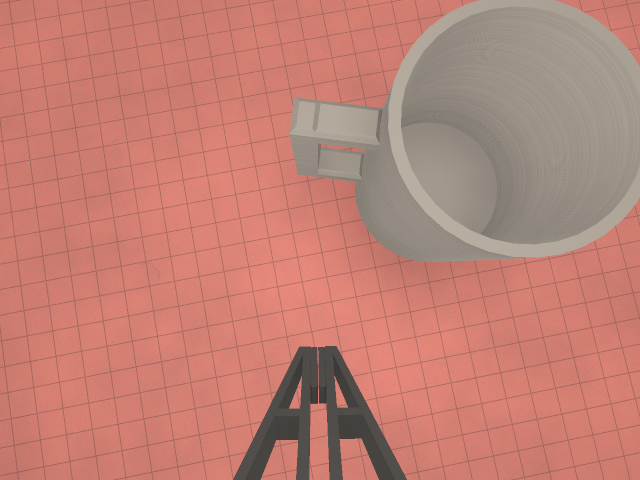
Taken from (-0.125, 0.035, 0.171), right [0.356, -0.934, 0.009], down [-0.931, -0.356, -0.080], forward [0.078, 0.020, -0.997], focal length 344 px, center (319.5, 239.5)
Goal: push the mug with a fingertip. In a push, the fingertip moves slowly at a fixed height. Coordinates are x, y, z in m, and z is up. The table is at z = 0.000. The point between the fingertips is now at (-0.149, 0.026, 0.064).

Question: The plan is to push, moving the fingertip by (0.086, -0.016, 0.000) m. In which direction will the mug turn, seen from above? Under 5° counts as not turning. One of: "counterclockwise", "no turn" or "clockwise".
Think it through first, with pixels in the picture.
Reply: The push goes from (317, 354) to (460, 116).
In the picture, it goes mostly up.
The center of mass is at (439, 168). Projected to the push's height, it's at (473, 141).
The push's line passes left of the center of mass.
Pushing up, left of the center of mass, turns it clockwise.
Answer: clockwise

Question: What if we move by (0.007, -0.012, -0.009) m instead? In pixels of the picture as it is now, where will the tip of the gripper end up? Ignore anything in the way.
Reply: (359, 339)
